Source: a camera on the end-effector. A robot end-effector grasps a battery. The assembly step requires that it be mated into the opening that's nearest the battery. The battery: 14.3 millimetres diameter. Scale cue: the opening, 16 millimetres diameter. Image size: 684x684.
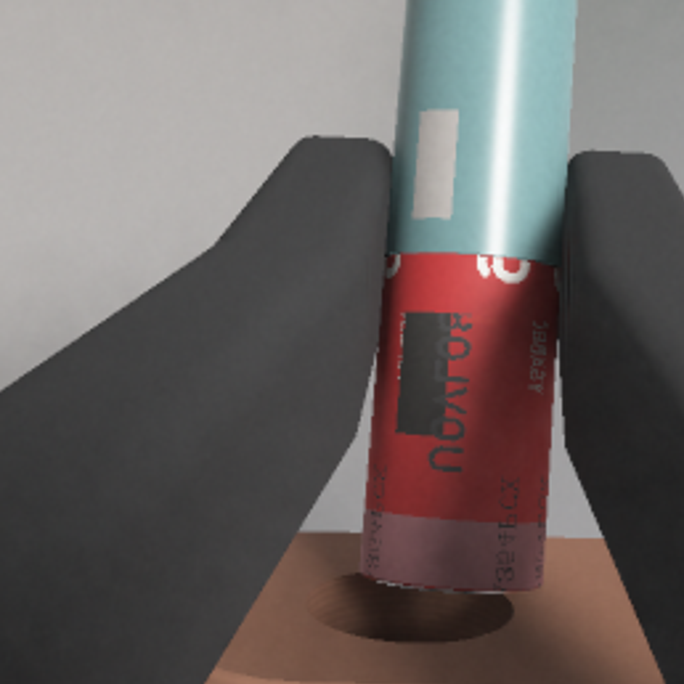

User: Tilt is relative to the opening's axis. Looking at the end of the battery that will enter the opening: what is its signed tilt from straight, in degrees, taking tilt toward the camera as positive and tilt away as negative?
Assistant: 12°
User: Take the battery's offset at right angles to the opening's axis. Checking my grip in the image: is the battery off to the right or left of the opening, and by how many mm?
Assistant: Right, 3.1 mm
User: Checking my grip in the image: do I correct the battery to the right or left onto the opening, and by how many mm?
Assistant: Left, 3.1 mm
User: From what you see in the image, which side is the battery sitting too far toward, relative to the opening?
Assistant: The right
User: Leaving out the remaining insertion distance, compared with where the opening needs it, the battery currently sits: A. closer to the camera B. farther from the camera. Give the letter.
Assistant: B
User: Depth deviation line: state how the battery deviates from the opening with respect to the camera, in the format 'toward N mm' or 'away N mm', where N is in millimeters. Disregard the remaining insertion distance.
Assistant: away 1.2 mm
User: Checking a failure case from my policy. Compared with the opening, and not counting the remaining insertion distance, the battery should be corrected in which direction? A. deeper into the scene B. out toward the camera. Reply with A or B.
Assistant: B
